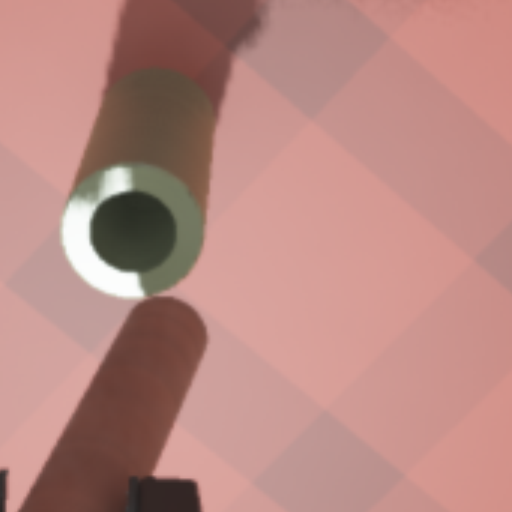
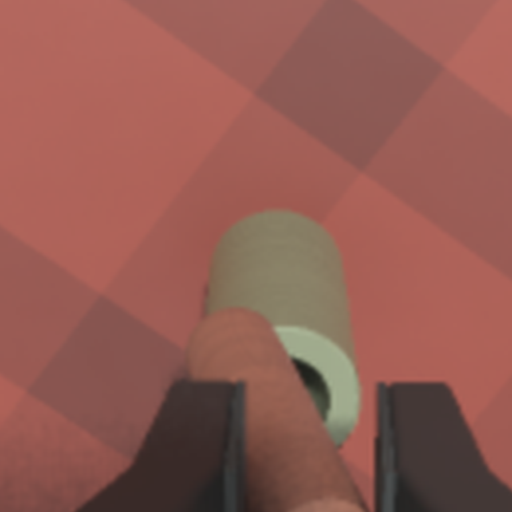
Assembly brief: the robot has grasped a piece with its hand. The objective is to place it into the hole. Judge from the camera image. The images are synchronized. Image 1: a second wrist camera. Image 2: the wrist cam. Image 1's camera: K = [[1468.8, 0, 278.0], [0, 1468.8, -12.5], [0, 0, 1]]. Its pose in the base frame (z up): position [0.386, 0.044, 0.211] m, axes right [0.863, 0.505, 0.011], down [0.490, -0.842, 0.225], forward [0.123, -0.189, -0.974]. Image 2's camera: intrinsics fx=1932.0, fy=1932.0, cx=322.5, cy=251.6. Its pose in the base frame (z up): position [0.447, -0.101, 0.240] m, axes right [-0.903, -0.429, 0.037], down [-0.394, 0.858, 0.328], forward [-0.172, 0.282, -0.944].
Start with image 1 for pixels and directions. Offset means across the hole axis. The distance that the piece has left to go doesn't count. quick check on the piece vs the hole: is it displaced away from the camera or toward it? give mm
away from the camera, 8.7 mm

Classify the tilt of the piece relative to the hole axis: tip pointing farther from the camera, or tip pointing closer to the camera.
Closer

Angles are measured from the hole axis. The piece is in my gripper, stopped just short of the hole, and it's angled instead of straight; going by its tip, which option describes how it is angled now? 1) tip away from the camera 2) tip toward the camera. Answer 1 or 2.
2

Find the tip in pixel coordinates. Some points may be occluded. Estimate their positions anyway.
(167, 331)

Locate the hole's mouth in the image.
(132, 232)

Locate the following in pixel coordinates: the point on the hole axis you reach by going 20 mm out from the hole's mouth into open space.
(116, 303)

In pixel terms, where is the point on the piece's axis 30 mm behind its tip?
(99, 469)

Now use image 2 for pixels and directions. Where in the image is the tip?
(231, 349)

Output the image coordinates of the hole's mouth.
(281, 401)

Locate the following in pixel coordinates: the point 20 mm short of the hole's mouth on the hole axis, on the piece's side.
(285, 480)

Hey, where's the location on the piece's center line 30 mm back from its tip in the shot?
(281, 462)

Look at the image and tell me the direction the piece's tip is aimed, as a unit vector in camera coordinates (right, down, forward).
[-0.20, -0.30, 0.93]

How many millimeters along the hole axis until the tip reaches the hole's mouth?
7.2 mm

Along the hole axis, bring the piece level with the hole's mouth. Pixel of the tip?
(232, 324)

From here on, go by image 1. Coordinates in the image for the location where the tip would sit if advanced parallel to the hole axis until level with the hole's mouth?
(171, 305)

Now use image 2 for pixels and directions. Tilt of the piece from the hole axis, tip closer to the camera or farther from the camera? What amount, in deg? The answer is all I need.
Farther, 1 degree
